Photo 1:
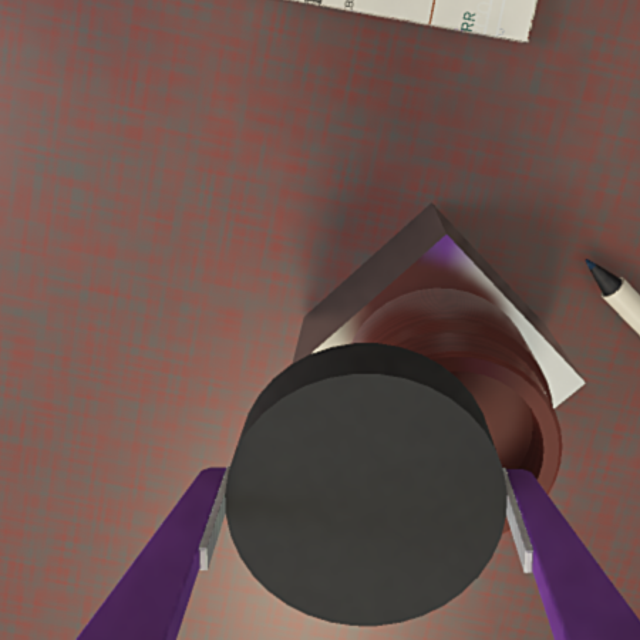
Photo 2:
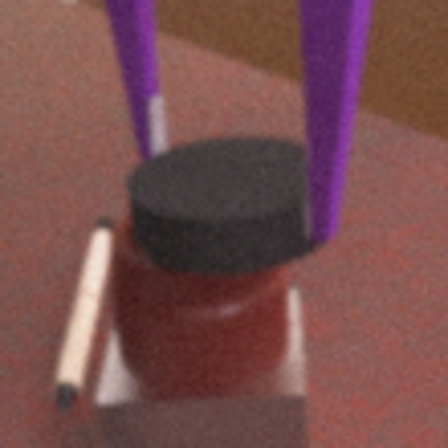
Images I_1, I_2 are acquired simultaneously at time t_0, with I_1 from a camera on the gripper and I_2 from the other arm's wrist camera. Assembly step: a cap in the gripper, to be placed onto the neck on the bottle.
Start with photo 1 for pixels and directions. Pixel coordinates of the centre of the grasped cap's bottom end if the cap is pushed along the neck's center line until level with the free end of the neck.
(365, 441)
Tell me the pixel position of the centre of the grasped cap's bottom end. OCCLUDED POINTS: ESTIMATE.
(365, 461)
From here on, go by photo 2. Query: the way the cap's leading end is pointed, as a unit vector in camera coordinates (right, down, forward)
[0.04, 0.92, 0.39]
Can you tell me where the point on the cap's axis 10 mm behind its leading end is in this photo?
(231, 188)
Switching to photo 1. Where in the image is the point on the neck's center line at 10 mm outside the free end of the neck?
(461, 482)
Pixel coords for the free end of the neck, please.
(454, 453)
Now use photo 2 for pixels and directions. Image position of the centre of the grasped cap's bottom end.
(234, 225)
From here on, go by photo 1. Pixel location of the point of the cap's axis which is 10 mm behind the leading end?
(365, 492)
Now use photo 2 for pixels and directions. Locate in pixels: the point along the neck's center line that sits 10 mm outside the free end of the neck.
(190, 193)
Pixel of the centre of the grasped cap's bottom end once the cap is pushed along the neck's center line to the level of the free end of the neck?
(236, 252)
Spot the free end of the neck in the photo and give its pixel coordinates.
(193, 228)
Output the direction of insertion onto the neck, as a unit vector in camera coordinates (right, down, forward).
[0.03, 0.92, 0.38]
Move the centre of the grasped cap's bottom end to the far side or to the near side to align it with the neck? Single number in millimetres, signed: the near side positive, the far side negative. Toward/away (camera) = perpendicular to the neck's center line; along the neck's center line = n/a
-15
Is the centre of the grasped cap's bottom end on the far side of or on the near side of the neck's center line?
near side
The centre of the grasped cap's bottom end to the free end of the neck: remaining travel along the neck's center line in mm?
7 mm
